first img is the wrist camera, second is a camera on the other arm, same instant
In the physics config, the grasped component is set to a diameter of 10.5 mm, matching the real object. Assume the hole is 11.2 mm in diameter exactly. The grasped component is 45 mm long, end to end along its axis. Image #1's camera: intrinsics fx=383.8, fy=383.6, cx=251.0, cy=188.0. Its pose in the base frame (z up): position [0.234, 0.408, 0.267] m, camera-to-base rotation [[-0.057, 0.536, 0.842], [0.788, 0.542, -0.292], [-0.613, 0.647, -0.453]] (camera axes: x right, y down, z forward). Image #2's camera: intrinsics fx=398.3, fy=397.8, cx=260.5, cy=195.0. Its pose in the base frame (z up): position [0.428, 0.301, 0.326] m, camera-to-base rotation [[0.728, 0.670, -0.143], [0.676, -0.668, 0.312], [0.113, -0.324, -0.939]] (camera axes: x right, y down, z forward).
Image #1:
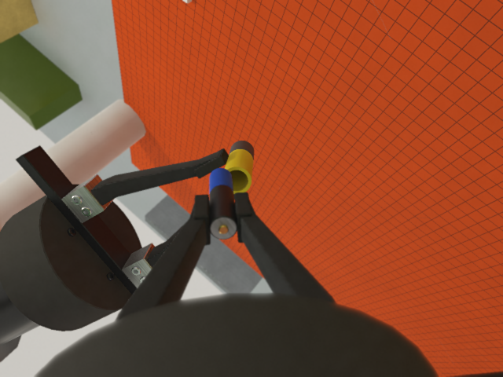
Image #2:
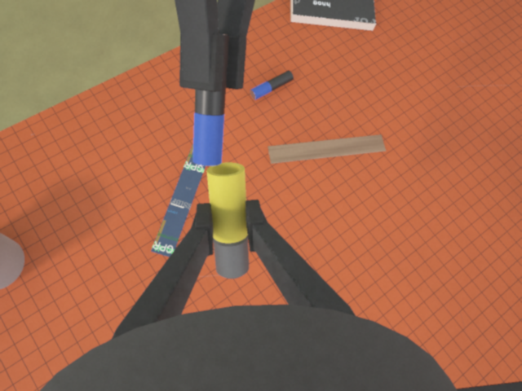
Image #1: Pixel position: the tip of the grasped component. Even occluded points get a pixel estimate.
(220, 177)

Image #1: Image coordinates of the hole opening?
(236, 180)

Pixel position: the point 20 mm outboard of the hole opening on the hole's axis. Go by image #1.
(233, 197)

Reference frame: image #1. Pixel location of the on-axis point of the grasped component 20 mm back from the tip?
(221, 197)

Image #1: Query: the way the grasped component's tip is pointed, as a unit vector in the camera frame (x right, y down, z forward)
[-0.09, -0.45, 0.89]

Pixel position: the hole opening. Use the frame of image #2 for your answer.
(225, 169)

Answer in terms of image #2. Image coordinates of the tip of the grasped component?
(207, 162)

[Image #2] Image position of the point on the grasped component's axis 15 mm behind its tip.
(209, 121)

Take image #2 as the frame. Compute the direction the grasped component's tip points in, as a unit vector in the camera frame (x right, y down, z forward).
[-0.09, 0.93, 0.35]

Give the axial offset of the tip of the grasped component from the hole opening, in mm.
4.8

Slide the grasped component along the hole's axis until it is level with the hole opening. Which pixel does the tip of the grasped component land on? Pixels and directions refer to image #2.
(208, 174)

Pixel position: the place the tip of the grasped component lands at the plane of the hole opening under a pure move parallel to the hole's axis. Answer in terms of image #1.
(221, 174)

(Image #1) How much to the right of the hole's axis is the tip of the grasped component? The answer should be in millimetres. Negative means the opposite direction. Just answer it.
-7.8

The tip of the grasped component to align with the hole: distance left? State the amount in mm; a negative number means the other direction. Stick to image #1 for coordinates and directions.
-7.8

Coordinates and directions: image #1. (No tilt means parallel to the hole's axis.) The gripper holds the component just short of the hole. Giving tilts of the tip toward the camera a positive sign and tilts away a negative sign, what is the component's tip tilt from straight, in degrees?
+2°

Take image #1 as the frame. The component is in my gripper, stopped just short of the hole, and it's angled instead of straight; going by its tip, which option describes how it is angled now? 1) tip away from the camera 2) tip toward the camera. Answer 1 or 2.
2

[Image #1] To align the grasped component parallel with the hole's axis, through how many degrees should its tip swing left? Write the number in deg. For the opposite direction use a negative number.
-8

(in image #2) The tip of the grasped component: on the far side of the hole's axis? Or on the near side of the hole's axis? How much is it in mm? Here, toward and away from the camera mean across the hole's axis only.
4.2 mm to the near side
